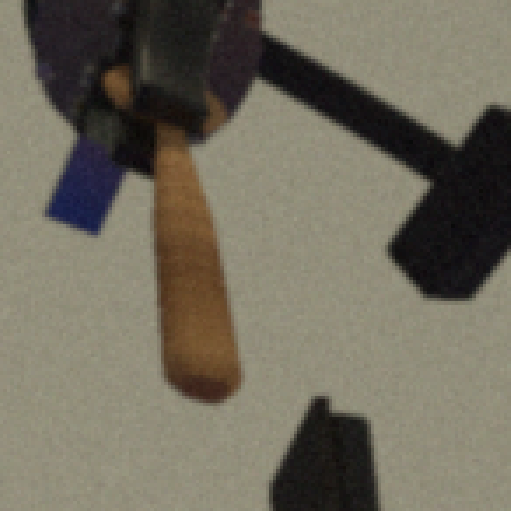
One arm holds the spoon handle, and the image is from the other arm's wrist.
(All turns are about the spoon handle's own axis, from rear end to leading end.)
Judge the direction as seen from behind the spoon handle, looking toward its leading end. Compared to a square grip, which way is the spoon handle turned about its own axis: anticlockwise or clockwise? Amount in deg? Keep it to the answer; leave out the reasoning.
clockwise, 8°
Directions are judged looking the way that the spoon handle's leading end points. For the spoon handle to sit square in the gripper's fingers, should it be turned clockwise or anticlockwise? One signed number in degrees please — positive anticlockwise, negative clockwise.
8
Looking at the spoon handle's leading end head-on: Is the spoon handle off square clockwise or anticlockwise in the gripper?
anticlockwise
